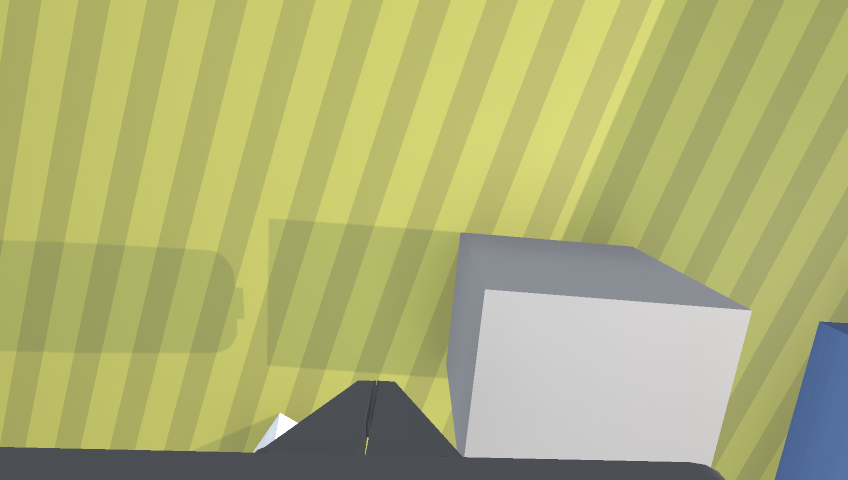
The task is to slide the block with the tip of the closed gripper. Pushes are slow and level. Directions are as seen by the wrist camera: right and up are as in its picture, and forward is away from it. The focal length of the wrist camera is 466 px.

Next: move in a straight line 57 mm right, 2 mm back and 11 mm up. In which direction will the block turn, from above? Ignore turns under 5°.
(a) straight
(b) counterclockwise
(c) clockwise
c

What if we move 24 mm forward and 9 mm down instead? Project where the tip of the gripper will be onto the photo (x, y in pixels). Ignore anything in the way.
(383, 390)

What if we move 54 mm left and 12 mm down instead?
(201, 425)

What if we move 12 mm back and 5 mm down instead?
(372, 419)

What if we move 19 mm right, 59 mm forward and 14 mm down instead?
(434, 376)

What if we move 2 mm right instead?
(383, 387)

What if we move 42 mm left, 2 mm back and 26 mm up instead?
(238, 305)
